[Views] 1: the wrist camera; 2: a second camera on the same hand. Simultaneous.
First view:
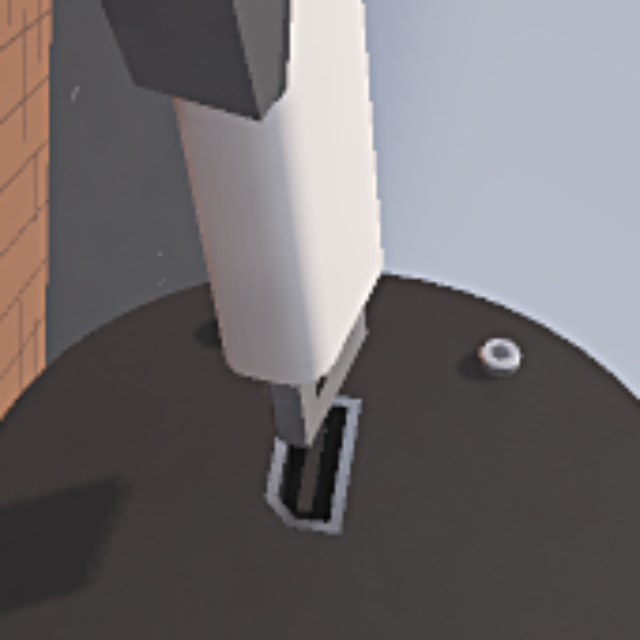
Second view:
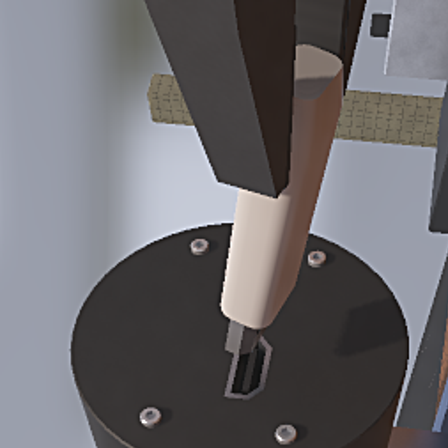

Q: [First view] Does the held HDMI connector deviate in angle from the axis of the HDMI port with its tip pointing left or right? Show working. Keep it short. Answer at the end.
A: Tip at (315, 387)
20 mm back along its center line: (290, 208)
If it were straight, that would be at (332, 204)
The difference has a component of 41.3 px left
At about 12.64 px/mm, that's 41.3 / 12.64 = 3.3 mm
Its back end leans asin(3.3 / 20) = 9° that way, so its tip points right
Answer: Right
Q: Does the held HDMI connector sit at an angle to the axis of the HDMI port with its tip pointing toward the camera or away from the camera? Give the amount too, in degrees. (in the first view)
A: 2 degrees away
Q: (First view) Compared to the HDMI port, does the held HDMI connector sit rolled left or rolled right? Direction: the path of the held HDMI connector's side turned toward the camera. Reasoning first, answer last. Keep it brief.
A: Across its tip, its midline runs from (292, 382) to (338, 392)
Matched to the HDMI port, that would run from (290, 387) to (339, 387)
So it's rolled about 15° left
Answer: Left
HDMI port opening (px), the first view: (311, 460)
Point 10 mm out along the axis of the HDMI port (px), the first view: (319, 383)
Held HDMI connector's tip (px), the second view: (251, 331)
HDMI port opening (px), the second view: (249, 366)
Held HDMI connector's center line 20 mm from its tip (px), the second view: (269, 245)
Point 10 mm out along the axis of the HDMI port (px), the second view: (249, 330)
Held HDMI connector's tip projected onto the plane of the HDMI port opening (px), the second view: (251, 366)
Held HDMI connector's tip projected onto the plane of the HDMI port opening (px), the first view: (308, 460)
